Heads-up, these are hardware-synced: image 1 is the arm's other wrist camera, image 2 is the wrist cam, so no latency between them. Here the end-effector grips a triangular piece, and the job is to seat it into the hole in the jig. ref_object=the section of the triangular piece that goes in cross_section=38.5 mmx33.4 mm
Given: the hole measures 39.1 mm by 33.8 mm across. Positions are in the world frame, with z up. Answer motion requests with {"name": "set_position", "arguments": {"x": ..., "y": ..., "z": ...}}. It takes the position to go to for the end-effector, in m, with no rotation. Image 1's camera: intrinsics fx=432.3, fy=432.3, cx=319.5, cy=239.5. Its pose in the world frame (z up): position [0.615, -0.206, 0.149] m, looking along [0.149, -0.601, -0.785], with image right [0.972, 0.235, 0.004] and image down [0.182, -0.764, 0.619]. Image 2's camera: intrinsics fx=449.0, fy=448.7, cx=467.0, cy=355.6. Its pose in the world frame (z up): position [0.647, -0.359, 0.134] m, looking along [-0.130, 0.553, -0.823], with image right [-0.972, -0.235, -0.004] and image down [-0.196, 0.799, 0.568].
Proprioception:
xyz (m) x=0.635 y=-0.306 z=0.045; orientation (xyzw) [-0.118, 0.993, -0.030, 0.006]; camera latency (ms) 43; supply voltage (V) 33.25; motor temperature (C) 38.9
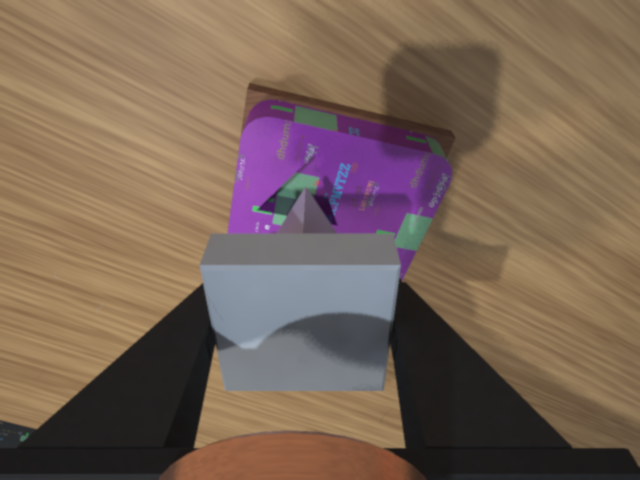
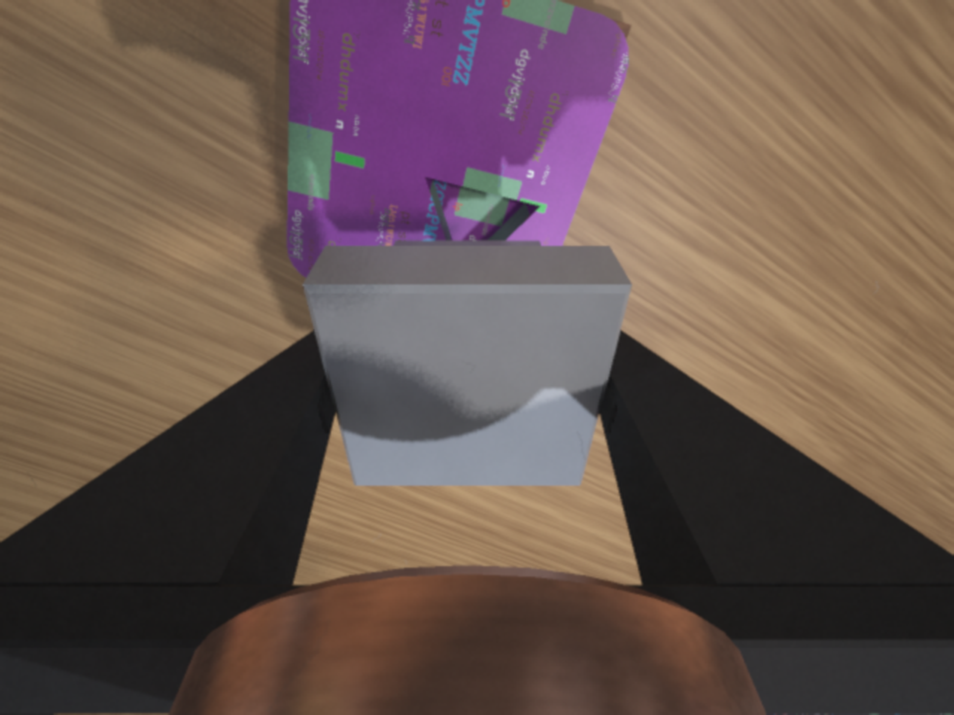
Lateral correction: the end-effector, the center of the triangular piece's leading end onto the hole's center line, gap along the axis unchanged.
{"name": "set_position", "arguments": {"x": 0.633, "y": -0.310, "z": 0.045}}

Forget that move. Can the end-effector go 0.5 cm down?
{"name": "set_position", "arguments": {"x": 0.635, "y": -0.306, "z": 0.040}}
